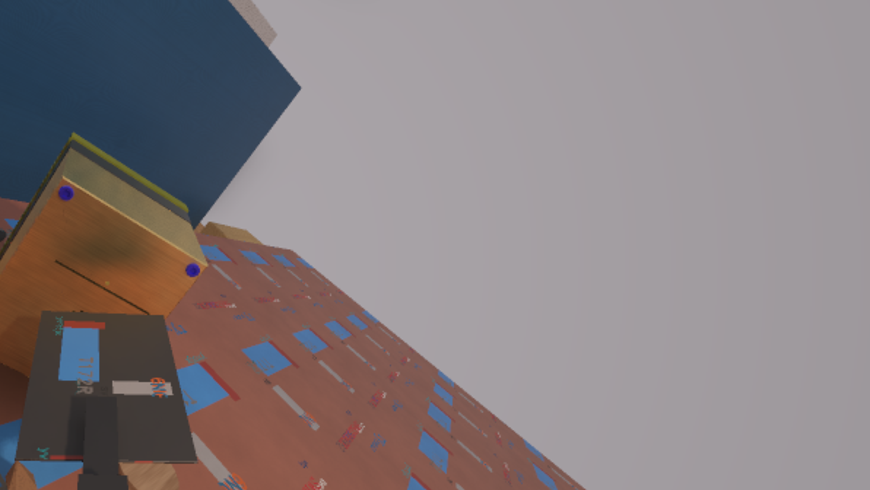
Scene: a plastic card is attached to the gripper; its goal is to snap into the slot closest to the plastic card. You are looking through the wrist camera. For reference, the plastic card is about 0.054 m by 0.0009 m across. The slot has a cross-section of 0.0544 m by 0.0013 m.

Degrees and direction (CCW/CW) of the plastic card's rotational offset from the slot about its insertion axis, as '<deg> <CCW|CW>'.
29 CCW
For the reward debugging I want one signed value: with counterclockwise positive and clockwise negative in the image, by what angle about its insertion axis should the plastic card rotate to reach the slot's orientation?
-29°
